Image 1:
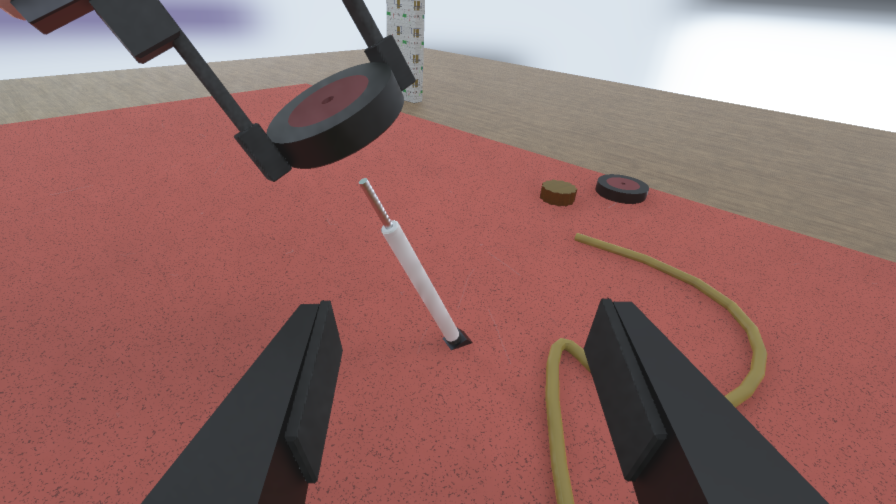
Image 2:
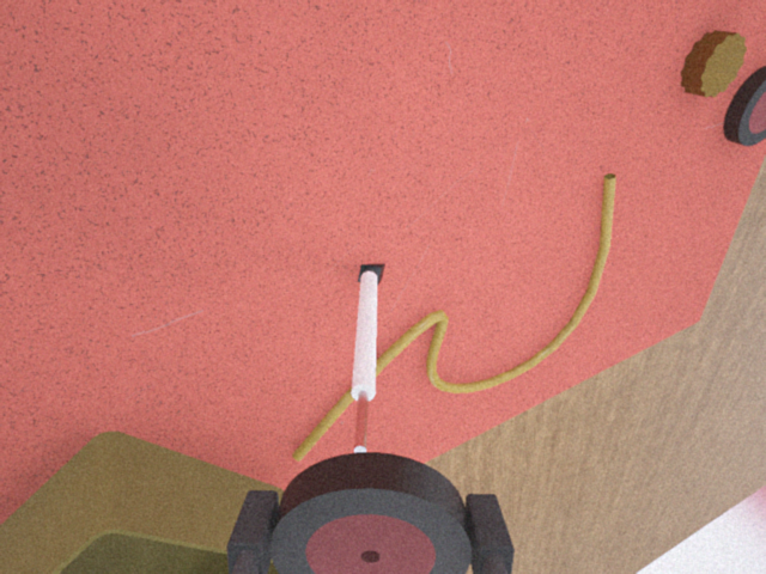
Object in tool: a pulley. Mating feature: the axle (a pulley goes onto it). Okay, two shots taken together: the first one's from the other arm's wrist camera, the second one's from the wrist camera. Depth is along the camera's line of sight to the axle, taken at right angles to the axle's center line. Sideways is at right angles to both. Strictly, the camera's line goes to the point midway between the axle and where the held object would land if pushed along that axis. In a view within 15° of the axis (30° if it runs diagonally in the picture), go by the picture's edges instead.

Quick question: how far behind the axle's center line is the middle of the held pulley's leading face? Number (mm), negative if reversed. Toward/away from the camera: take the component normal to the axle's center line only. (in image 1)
+1.5

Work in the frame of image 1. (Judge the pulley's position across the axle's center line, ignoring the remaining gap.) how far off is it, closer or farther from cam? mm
farther, 1.5 mm

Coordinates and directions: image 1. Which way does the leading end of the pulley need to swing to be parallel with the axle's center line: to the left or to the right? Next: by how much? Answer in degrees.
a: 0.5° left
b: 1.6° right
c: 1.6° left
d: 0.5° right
c

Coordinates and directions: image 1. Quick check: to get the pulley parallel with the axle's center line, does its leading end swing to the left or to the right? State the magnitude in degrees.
1.6° left
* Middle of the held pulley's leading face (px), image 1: [344, 127]
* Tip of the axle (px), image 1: [362, 181]
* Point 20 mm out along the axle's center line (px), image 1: [338, 138]
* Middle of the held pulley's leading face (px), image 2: [372, 515]
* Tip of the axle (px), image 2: [360, 450]
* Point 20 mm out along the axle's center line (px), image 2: [357, 508]
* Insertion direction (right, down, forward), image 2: [0.00, -0.49, 0.87]
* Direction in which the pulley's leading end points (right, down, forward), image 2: [0.02, -0.47, 0.88]
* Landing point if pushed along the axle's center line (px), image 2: [373, 450]
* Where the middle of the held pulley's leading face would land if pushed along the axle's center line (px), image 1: [370, 174]

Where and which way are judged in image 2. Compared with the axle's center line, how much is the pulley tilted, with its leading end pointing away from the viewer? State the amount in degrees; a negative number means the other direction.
+1.0

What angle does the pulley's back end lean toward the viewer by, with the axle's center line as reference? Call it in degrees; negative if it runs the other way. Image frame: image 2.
+1.0

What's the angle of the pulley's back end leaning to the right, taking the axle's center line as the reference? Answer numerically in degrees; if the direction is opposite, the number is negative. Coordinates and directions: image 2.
-1.4

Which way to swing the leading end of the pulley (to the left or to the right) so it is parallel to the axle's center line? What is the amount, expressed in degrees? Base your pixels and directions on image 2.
1.4° left
